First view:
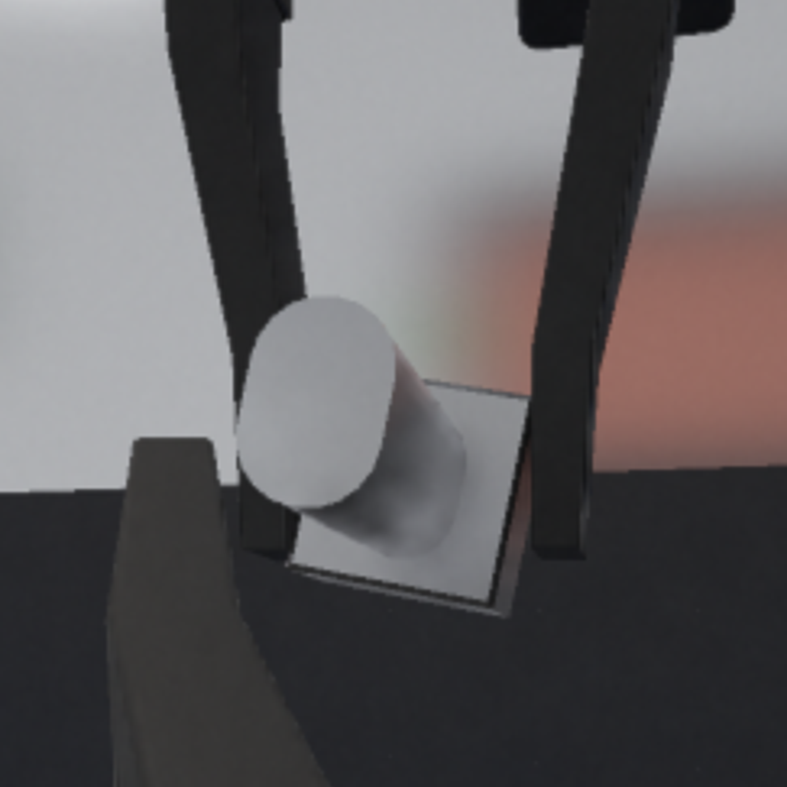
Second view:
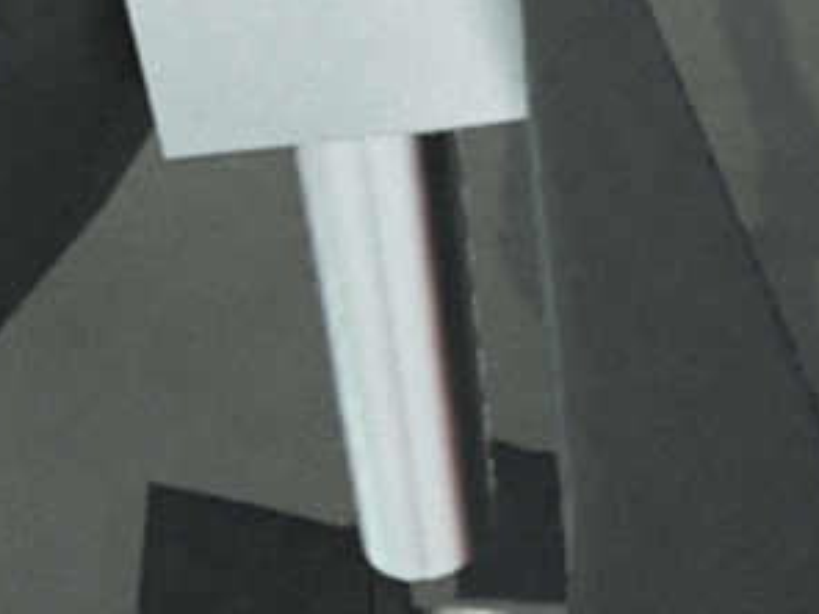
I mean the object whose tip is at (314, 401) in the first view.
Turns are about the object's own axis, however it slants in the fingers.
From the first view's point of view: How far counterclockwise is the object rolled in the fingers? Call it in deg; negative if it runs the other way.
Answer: -11

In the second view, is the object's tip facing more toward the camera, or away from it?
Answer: away

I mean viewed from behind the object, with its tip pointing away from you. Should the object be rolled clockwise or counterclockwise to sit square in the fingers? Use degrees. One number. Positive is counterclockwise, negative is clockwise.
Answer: -11

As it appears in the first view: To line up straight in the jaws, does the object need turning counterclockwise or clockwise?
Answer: counterclockwise
